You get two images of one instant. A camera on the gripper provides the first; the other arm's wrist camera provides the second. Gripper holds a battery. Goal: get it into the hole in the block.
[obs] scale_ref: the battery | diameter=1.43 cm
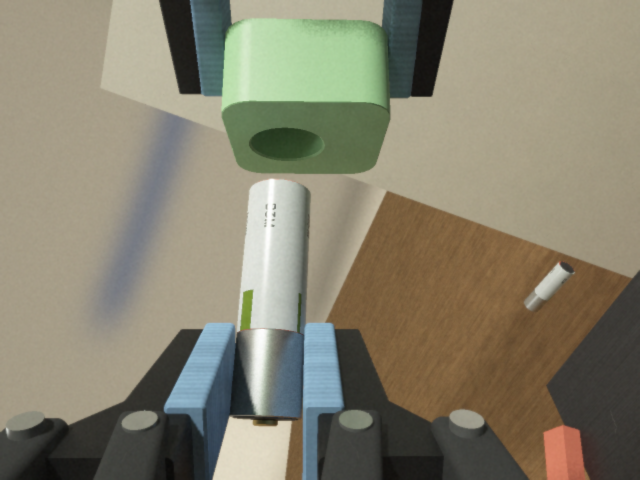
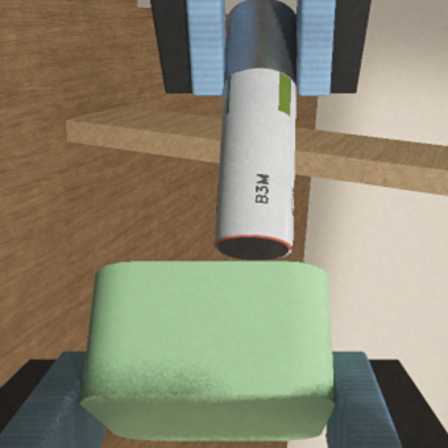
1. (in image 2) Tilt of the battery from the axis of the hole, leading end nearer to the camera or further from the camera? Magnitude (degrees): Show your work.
Leading end at (253, 249)
50 mm back along its center line: (262, 19)
If it were straight, that would be at (254, 37)
The difference has a component of 19.5 px nearer to the camera
At about 3.42 px/mm, that's 19.5 / 3.42 = 5.7 mm
Its tail end leans asin(5.7 / 50) = 7° that way, so its leading end points further from the camera
Answer: further, 7°

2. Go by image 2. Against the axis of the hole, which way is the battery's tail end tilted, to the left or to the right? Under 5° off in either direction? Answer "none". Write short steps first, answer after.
Leading end at (253, 249)
50 mm back along its center line: (262, 19)
If it were straight, that would be at (254, 37)
The difference has a component of 7.7 px to the right
At about 4.76 px/mm, that's 7.7 / 4.76 = 1.6 mm
Its tail end leans asin(1.6 / 50) = 2° that way, so its leading end points to the left
Answer: none

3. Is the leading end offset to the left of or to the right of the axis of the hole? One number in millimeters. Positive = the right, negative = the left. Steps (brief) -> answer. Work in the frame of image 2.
Leading end at (253, 249), hole at (244, 307)
Gap along the axis ≈ 11.4 mm
Pushed straight in, it lands at (252, 309)
Its miss has a component of 8.2 px to the right
Scale that way ≈ 5.78 px/mm
Offset = 8.2 / 5.78 = 1.4 mm
Answer: 1.4

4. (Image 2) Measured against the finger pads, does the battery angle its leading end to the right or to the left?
left

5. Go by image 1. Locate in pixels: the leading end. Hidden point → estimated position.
(280, 192)

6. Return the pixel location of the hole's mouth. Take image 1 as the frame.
(287, 145)

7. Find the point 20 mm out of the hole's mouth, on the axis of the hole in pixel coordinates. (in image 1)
(285, 226)

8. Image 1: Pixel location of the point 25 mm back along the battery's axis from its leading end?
(273, 296)

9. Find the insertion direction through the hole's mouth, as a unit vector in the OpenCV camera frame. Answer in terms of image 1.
[0.00, -0.97, 0.26]

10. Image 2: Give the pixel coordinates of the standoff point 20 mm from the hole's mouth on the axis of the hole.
(245, 205)

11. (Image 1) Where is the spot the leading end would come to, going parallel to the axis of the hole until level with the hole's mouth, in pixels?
(281, 147)

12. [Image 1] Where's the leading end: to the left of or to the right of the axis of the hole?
left

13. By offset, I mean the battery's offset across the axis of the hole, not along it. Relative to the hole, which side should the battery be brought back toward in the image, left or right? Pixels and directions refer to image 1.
Right
